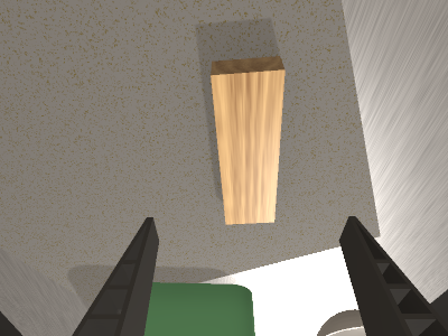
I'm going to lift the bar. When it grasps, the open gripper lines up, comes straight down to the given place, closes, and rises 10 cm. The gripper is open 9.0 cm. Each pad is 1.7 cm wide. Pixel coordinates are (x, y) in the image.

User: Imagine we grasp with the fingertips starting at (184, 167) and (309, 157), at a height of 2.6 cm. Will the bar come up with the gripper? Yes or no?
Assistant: No
